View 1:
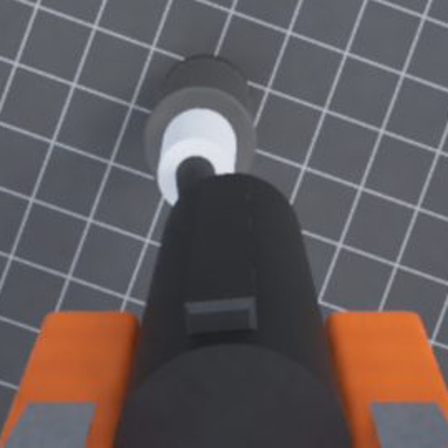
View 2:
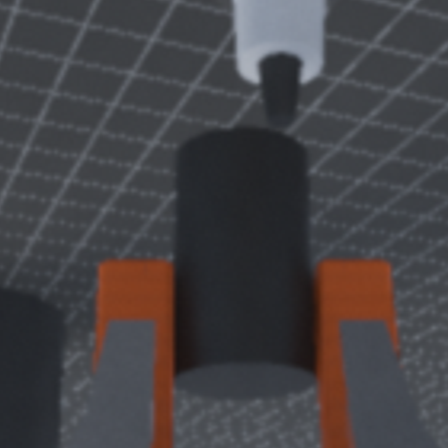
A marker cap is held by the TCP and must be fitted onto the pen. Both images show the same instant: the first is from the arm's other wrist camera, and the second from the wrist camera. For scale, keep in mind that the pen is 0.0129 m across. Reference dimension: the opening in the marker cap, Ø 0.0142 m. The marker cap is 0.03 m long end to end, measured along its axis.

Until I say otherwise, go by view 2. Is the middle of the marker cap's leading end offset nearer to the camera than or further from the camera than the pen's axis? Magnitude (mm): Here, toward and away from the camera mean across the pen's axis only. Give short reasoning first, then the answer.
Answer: View 2: leading end at [241, 157], pen at [280, 121]
View 1: leading end at [232, 240], pen at [192, 201]
Let g be the gap along the axis, d the offset away from view 2's camera, and s the offset to the right in view 2
s ≈ -5.3 mm
In view 2 it looks 4.6 mm out along the axis: 0.88 g + 0.48 d + 0.01 s = 4.6
In view 1 it looks 3.9 mm out along the axis: 0.42 g - 0.89 d + 0.17 s = 3.9
Solving: g = 6.5 mm, d = -2.3 mm
=> nearer, 2.3 mm
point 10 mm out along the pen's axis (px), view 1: [187, 240]
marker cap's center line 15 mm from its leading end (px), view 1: [232, 320]
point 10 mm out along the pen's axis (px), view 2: [281, 188]
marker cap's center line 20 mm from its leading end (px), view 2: [243, 301]
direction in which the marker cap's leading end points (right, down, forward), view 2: [0.00, -0.95, 0.31]
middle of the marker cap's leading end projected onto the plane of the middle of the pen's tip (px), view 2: [241, 113]
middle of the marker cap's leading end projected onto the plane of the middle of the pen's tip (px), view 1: [231, 215]
